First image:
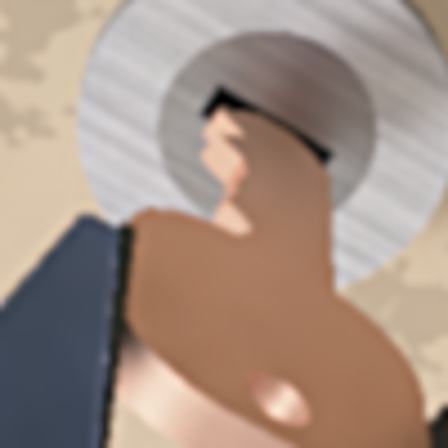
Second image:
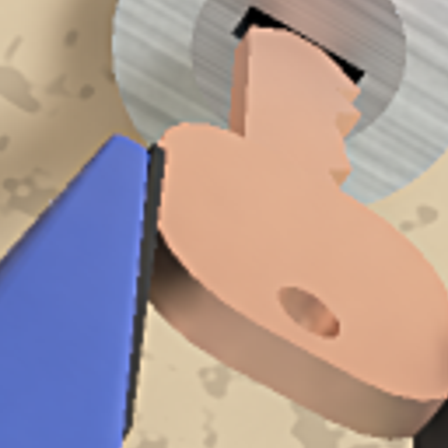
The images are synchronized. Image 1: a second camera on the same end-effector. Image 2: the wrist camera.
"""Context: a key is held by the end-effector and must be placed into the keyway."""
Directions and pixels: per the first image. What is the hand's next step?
It's lined up and straight, so push it straight in.
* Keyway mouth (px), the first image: (267, 133)
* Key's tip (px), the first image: (267, 136)
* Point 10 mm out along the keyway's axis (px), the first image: (266, 199)
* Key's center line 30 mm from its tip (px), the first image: (263, 361)
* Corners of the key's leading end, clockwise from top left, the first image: (259, 114), (292, 134), (275, 157), (242, 138)
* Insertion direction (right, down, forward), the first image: [-0.01, -0.52, 0.86]
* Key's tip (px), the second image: (298, 52)
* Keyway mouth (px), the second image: (298, 53)
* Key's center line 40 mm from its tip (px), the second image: (293, 371)
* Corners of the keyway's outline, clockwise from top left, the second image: (251, 4), (365, 72), (345, 100), (231, 33)
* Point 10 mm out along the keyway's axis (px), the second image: (297, 118)
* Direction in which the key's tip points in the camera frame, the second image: [-0.01, -0.52, 0.85]
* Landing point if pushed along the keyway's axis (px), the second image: (298, 51)
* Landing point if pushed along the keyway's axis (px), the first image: (267, 135)
